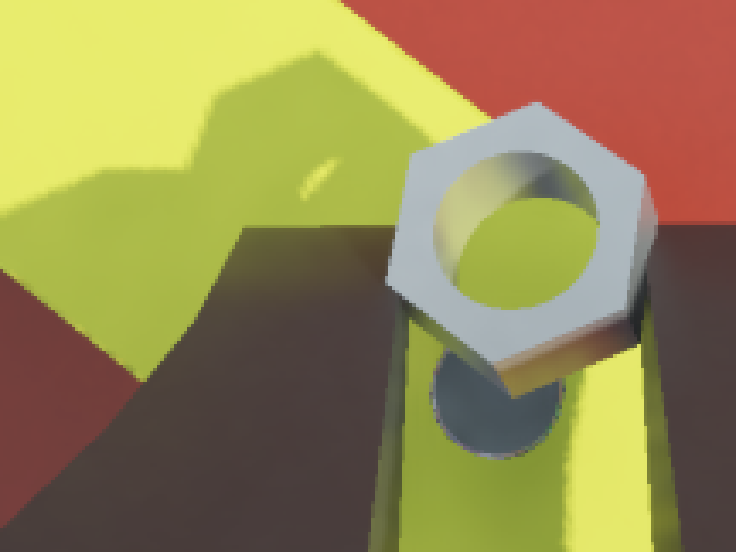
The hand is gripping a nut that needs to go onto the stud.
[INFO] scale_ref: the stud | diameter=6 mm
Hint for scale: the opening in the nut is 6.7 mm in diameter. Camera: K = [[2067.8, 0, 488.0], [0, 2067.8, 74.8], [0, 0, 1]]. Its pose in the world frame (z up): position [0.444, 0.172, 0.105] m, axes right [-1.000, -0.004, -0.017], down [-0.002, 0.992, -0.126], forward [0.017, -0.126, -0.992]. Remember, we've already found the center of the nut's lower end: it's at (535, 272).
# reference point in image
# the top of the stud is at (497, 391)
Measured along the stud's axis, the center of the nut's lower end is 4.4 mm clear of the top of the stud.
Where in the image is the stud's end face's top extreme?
(496, 324)
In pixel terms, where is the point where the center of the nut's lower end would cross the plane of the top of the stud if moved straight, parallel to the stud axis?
(535, 275)
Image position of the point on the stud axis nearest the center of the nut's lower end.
(495, 393)
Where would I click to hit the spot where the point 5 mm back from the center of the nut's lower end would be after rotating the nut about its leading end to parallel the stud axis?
(536, 268)
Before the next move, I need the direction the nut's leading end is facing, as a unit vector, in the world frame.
[-0.17, 0.30, -0.94]
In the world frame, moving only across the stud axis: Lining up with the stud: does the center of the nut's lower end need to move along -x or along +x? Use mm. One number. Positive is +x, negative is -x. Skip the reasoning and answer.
2
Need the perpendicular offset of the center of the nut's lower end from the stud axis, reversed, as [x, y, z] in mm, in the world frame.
[1.7, 5.0, 0.0]
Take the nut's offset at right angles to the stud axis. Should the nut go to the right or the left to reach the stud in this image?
The left
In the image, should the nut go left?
Yes
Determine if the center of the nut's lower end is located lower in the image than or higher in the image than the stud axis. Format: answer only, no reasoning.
Higher
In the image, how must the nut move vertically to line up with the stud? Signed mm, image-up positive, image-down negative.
-5 mm
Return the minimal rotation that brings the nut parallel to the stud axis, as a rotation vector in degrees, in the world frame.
[-18, -10, 0]
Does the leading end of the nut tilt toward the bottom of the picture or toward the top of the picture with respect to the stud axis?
Down
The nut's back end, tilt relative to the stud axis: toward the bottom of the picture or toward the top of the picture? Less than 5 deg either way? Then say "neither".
Up
